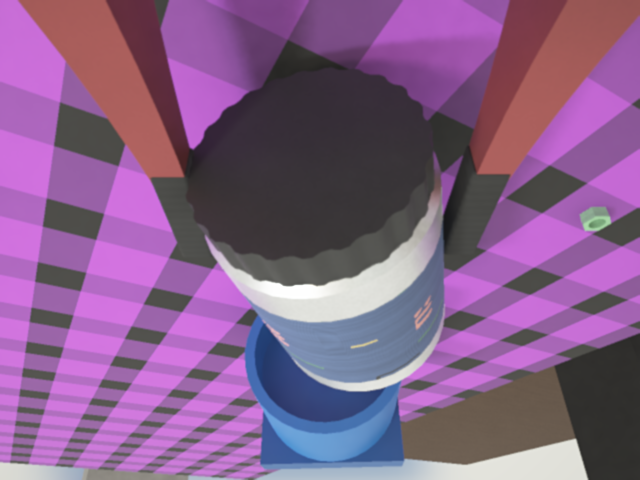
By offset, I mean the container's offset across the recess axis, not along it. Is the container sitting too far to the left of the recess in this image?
No
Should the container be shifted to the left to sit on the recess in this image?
Yes
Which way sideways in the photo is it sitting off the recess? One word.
right
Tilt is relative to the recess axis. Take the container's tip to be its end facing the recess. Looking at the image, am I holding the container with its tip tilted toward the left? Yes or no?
No
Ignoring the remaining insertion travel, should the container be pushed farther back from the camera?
Yes.
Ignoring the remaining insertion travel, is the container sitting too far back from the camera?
No.
